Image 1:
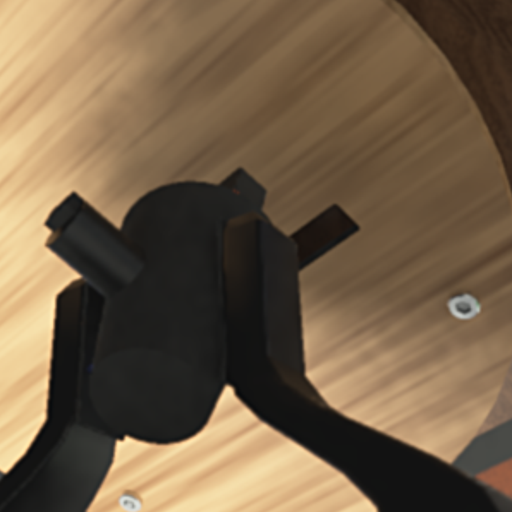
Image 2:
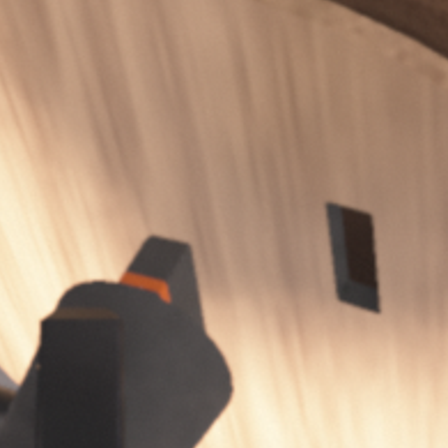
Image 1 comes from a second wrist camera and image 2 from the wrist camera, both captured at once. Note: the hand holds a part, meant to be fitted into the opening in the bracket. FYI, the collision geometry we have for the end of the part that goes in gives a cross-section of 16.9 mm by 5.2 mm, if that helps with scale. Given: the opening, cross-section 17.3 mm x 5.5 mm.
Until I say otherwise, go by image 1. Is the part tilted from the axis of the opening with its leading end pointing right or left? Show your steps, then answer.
Leading end at (213, 210)
30 mm back along its center line: (163, 357)
If it were straight, that would be at (132, 349)
The difference has a component of 31.5 px right
At about 8.95 px/mm, that's 31.5 / 8.95 = 3.5 mm
Its back end leans asin(3.5 / 30) = 7° that way, so its leading end points left
So: Left
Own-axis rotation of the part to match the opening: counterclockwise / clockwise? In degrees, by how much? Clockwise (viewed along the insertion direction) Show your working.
Across its leading end, its midline runs from (200, 198) to (226, 221)
Matched to the opening, that would run from (200, 198) to (226, 221)
So it's rolled about 0°
So: 0 degrees
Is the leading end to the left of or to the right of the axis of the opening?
Left
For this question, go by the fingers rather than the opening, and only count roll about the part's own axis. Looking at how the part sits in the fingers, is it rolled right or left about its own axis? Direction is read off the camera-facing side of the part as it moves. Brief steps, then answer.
Across its leading end, its midline runs from (200, 198) to (226, 221)
Square in the fingers, that would run from (203, 196) to (223, 223)
So it's rolled about 14° left
So: Left
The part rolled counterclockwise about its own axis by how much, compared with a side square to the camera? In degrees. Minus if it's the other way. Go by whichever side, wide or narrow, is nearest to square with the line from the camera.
-27
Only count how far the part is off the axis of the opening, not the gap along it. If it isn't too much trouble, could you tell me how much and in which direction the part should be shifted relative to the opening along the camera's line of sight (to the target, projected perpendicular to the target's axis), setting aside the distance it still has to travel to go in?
6.9 mm away from the camera
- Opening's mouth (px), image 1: (307, 244)
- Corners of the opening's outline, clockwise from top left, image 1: (255, 259), (335, 202), (362, 228), (280, 284)
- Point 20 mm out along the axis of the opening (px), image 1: (273, 327)
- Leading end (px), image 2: (180, 289)
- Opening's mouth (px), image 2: (353, 259)
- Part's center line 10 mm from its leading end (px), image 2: (141, 354)
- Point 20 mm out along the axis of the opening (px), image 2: (272, 397)
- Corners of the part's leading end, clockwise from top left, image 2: (150, 233), (190, 243), (208, 341), (170, 331)
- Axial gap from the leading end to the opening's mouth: 11.8 mm
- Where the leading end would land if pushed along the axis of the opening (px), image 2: (229, 216)
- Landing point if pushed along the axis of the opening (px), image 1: (237, 168)
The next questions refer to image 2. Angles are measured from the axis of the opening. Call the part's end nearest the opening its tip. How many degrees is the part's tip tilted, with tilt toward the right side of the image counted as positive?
-3°
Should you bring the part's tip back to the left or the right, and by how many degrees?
The right, 3°
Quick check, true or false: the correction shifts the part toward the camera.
True
